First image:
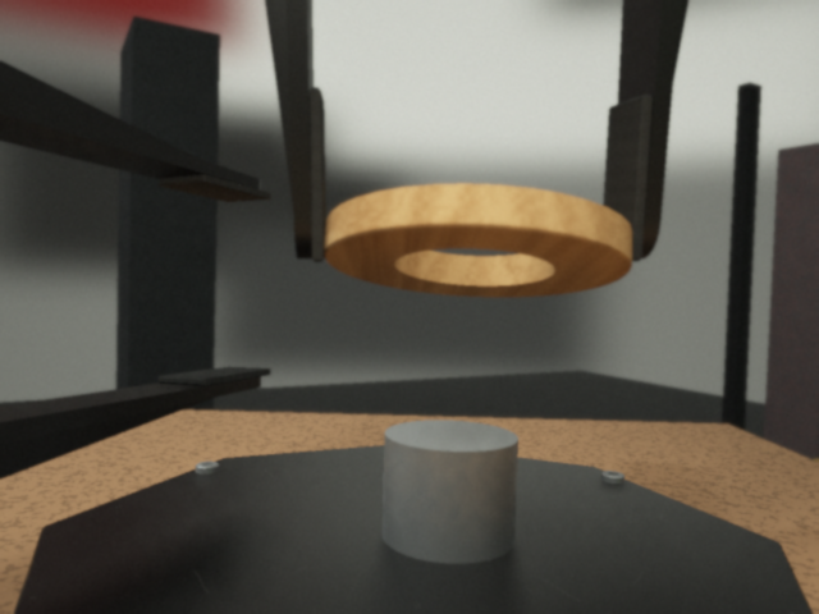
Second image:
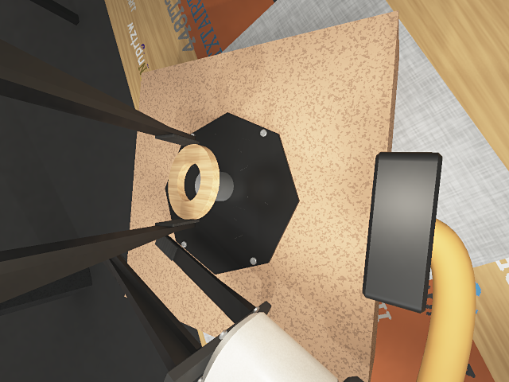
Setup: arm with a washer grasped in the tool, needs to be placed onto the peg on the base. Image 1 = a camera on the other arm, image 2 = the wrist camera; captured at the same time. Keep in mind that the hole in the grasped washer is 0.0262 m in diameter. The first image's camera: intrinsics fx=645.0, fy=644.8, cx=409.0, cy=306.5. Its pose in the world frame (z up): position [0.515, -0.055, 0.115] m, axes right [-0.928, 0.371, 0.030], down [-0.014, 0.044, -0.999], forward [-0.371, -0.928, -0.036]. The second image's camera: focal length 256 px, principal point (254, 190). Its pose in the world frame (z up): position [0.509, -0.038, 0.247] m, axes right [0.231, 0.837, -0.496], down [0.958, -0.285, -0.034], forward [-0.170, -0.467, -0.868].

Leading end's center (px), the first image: (473, 269)
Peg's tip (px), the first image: (451, 434)
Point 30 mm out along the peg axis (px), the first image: (456, 278)
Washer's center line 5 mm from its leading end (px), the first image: (475, 240)
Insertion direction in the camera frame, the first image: [-0.03, 1.00, 0.04]
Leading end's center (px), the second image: (195, 182)
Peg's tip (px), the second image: (206, 185)
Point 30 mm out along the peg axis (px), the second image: (178, 183)
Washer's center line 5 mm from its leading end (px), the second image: (189, 181)
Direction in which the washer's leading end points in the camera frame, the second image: [0.65, 0.08, 0.75]
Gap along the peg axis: 31.5 mm
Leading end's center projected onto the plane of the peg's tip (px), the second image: (223, 184)
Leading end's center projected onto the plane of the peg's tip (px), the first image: (467, 457)
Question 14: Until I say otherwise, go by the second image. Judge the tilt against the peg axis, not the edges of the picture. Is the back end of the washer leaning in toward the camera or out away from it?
away
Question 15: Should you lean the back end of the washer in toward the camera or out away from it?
toward
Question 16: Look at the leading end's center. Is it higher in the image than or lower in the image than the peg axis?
Higher
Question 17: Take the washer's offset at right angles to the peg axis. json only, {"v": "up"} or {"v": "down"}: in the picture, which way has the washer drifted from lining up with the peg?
{"v": "up"}
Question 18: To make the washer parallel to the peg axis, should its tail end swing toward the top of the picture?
No
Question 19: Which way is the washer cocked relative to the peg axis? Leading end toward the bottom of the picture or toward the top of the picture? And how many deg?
2° down
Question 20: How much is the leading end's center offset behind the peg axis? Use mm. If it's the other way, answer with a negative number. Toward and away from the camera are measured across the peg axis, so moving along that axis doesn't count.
-16.7
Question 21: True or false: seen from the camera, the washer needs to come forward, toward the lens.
False
